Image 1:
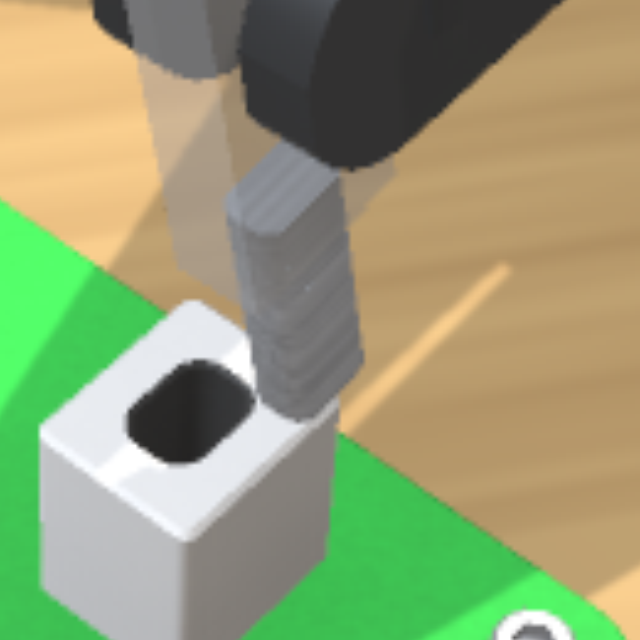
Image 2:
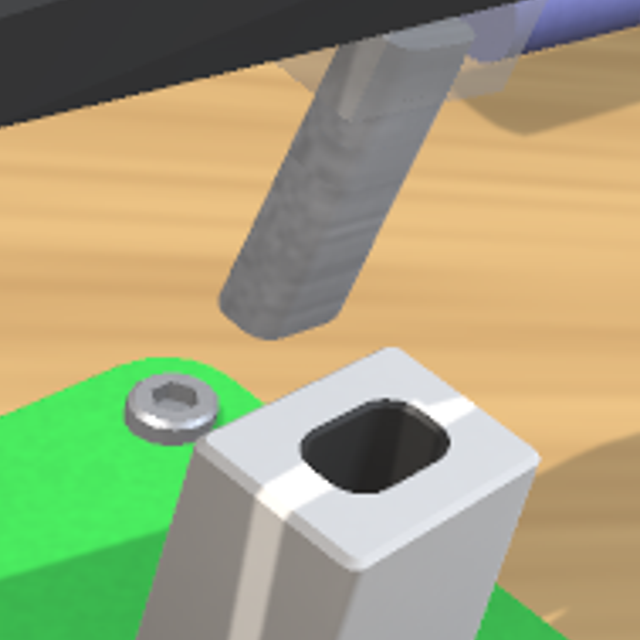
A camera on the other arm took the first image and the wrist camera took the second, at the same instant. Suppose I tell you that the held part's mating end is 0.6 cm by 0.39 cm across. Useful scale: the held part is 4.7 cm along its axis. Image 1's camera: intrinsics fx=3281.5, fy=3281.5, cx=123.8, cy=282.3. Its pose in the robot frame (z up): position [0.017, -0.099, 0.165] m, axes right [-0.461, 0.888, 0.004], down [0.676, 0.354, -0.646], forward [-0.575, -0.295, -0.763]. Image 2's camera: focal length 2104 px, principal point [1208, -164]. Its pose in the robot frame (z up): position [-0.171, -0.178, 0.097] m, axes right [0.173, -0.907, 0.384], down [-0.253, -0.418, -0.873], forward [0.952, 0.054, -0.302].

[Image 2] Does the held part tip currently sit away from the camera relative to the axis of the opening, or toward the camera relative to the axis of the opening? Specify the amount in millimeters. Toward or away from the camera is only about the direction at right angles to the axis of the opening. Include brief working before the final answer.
Image 2: bottom at [277, 309], opening at [376, 445]
Image 1: bottom at [310, 377], opening at [189, 411]
Let g be the gap along the axis, d the offset away from image 2's camera, and s the offset to the right in image 2
s ≈ -6.5 mm
In image 2 it looks 5.2 mm out along the axis: 0.77 g + 0.63 d + 0.02 s = 5.2
In image 1 it looks 2.1 mm out along the axis: 0.62 g - 0.79 d + 0.05 s = 2.1
Solving: g = 5.7 mm, d = 1.4 mm
Answer: Away, 1.4 mm
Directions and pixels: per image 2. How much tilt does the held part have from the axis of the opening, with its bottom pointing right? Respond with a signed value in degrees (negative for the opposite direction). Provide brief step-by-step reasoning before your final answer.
Bottom at [277, 309]
10 mm back along its center line: [358, 142]
If it were straight, that would be at [329, 142]
The difference has a component of 27.7 px right
At about 21.73 px/mm, that's 27.7 / 21.73 = 1.3 mm
Its upper end leans asin(1.3 / 10) = 7° that way, so its bottom points left
Answer: -7
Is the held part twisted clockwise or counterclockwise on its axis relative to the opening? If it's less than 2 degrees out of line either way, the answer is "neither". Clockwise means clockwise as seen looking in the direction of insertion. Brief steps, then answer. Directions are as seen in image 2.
Across its bottom, its midline runs from [250, 286] to [304, 332]
Matched to the opening, that would run from [250, 286] to [304, 332]
So it's rolled about 0°
Answer: neither
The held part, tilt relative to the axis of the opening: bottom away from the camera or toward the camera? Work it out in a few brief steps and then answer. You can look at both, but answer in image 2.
If it were straight, the held part would be seen about 53° from end-on
It's seen about 58° from end-on
Its upper end leans 58 - 53 = 5° away from the camera, so its bottom points toward the camera
Answer: Toward
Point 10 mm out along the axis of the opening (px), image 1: [193, 295]
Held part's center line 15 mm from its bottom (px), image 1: [285, 208]
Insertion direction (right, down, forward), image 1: [0.00, 0.65, 0.76]
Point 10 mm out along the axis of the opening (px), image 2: [429, 286]
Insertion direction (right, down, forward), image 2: [-0.38, 0.87, 0.30]
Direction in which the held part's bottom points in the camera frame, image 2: [-0.48, 0.86, 0.19]
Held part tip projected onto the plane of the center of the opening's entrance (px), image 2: [249, 399]
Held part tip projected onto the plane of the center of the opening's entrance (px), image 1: [306, 441]
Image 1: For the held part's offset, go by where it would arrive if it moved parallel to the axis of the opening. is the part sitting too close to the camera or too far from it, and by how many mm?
too close to the camera, 1.6 mm
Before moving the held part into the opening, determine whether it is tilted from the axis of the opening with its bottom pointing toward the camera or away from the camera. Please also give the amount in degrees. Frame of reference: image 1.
Away, 5 degrees
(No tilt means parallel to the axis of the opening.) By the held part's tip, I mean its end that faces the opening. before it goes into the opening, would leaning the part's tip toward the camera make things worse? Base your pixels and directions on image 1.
no
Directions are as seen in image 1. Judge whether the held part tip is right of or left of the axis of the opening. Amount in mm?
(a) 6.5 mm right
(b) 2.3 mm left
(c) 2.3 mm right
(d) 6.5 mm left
a
